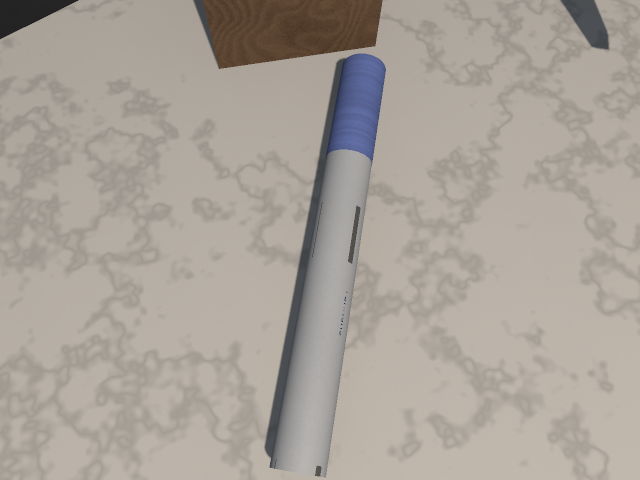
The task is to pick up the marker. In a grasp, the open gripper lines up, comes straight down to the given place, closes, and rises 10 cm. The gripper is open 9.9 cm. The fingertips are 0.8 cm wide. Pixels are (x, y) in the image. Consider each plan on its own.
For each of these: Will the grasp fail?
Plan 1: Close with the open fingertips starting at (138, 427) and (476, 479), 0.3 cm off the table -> No
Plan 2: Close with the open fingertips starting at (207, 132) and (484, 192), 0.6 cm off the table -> No
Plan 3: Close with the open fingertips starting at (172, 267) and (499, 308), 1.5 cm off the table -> Yes
